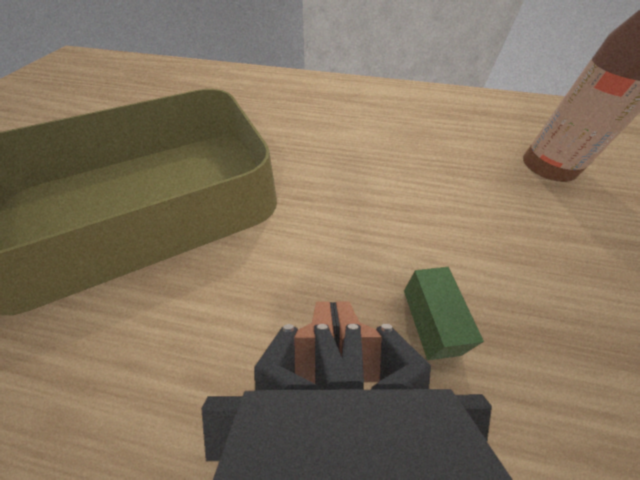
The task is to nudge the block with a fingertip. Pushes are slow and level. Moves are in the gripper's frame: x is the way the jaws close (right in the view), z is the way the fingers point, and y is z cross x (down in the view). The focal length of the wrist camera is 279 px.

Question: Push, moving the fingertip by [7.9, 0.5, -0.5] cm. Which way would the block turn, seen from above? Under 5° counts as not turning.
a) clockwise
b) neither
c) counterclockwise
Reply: c

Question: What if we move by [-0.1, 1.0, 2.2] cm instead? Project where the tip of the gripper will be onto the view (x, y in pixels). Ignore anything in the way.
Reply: [329, 318]

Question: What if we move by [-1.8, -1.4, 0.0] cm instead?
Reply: [300, 297]

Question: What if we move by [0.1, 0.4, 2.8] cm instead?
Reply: [331, 306]
